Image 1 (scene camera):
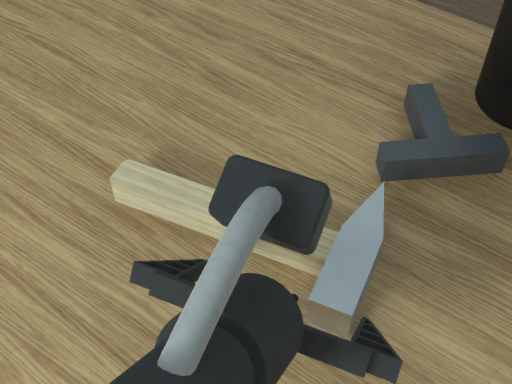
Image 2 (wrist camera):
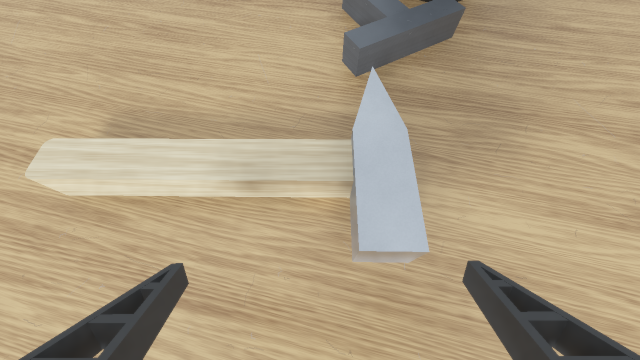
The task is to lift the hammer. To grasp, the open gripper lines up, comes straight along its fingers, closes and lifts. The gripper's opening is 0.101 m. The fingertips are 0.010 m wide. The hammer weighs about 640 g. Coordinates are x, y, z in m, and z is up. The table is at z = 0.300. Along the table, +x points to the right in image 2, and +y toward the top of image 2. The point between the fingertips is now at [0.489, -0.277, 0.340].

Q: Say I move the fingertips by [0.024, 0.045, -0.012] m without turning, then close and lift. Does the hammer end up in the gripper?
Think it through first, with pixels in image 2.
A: Open fingertips: [270, 177] and [478, 174]
Their height above the table: 0.028 m
Way in: clear.
The fingers overlap it by 0.007 m from their tips.
Width at the pads: 0.029 m
Once gripped, the pads press on it head-on.
Weight: about 640 g
Center of mass: [360, 172]
The pads can hold that.
Answer: Yes

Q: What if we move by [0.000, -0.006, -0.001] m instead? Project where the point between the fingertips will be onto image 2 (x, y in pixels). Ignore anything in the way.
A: [324, 290]

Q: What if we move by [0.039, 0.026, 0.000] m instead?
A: [418, 204]
